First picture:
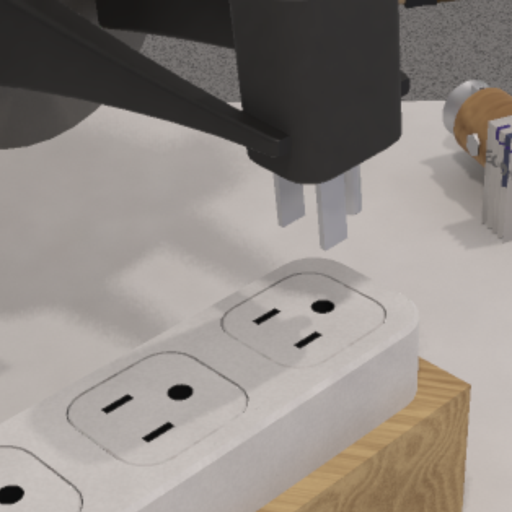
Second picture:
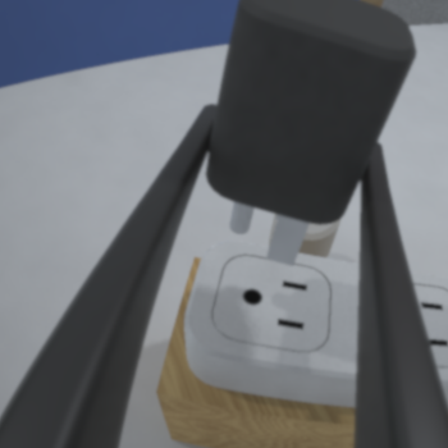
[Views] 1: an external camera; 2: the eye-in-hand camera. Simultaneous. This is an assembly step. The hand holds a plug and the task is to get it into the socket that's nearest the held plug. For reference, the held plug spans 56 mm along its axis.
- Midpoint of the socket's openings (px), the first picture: (303, 317)
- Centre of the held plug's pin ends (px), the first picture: (330, 222)
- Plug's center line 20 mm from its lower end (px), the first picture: (324, 137)
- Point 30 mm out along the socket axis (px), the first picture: (299, 197)
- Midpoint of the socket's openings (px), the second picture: (274, 301)
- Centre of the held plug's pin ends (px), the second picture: (263, 234)
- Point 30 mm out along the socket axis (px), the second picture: (292, 227)
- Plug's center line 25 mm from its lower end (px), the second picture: (286, 154)
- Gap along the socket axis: 22.6 mm
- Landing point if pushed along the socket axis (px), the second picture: (253, 288)
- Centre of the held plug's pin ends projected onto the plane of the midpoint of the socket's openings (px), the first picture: (332, 311)

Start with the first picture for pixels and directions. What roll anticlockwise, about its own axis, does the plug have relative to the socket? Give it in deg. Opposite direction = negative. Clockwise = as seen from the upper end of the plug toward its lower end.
-2

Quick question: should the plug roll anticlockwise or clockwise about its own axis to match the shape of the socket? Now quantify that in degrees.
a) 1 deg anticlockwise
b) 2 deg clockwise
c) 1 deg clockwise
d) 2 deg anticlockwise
d

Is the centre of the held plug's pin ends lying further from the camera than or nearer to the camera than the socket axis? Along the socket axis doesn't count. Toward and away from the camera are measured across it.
Further

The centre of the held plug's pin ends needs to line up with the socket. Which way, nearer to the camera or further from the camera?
Nearer

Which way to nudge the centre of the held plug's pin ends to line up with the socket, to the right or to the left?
Left

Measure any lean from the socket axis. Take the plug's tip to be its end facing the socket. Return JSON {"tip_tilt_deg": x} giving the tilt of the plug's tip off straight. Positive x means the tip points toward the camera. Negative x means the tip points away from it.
{"tip_tilt_deg": -2}

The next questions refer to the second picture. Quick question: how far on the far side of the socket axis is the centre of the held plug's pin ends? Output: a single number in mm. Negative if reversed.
+2.5

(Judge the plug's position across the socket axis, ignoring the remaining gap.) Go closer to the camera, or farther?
Closer.
